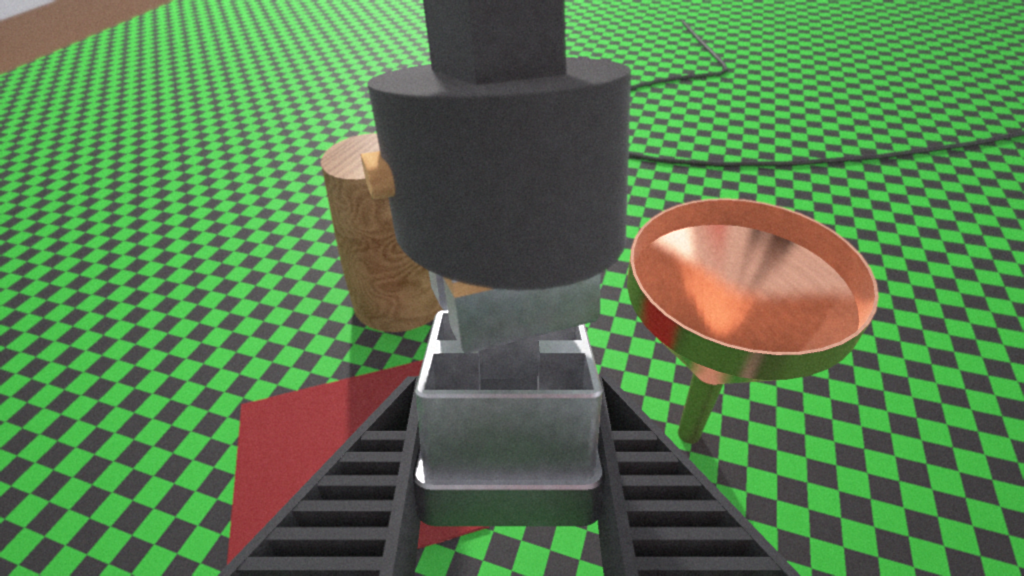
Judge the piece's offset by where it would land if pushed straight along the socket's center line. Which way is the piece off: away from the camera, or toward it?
away

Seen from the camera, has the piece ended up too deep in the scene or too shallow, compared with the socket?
Too deep

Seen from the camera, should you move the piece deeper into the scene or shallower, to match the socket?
Shallower

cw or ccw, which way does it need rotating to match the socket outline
cw

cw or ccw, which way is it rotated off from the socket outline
ccw

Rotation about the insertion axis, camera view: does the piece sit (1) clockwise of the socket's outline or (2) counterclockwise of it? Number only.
2

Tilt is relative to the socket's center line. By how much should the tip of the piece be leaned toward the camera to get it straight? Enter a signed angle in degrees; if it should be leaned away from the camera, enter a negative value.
3°

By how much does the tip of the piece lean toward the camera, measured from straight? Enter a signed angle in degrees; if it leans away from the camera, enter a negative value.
-3°

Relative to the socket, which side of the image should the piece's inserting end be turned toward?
Left

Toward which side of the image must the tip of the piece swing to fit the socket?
Left
